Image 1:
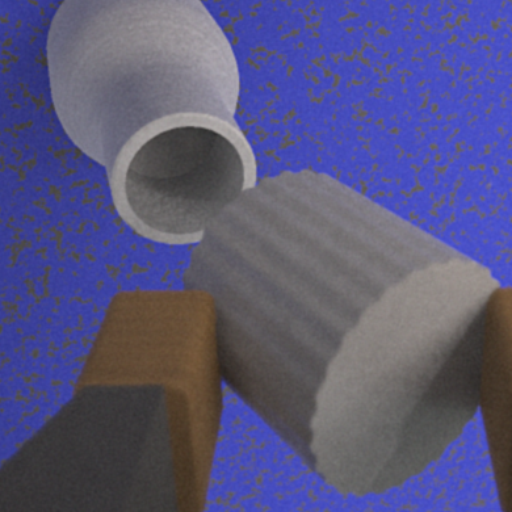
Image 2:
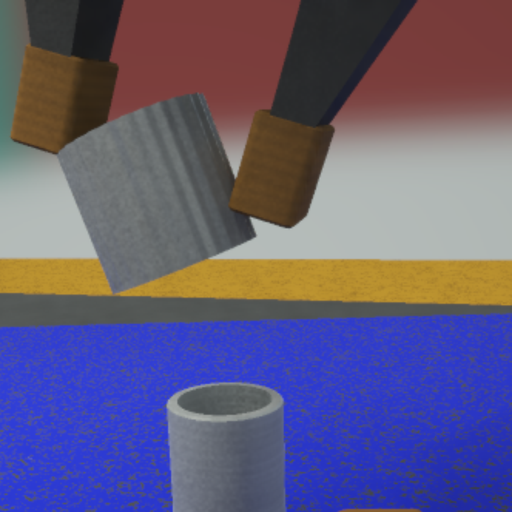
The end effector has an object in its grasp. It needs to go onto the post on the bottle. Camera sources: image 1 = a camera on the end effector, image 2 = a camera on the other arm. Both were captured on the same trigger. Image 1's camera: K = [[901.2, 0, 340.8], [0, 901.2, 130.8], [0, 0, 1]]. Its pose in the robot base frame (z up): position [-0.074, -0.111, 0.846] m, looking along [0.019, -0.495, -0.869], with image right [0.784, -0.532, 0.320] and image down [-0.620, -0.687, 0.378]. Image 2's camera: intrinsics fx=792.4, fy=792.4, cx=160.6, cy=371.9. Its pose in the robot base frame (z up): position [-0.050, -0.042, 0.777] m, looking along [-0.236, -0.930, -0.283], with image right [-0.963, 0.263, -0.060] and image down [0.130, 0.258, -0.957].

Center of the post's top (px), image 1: (185, 181)
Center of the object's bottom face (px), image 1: (277, 273)
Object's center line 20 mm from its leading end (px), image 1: (386, 356)
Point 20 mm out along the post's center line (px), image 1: (214, 252)
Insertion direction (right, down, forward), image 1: [-0.32, -0.38, 0.87]
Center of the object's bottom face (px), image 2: (184, 265)
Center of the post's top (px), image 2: (224, 399)
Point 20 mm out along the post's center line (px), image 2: (220, 285)
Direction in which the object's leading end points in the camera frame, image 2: [0.37, 0.92, 0.15]
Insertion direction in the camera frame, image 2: [0.06, 0.96, 0.28]
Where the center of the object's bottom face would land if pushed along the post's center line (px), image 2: (190, 393)
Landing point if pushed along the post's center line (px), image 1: (235, 189)

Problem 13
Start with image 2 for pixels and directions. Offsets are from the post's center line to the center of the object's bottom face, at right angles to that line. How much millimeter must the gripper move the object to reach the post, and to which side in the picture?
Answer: 6 mm to the right

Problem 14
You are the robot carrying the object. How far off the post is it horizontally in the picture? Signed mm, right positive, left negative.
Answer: -6 mm

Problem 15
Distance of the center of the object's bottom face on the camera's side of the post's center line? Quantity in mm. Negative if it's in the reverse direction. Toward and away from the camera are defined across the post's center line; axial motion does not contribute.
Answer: -4

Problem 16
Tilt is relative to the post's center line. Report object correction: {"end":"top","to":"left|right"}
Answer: {"end":"top","to":"right"}

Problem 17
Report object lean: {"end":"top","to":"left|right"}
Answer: {"end":"top","to":"left"}

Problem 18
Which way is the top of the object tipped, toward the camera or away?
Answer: away

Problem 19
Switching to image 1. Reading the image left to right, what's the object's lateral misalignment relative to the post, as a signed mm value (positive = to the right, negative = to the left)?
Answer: +6 mm

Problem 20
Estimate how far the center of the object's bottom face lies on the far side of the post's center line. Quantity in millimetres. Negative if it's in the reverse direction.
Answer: 4

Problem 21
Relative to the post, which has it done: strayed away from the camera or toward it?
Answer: away
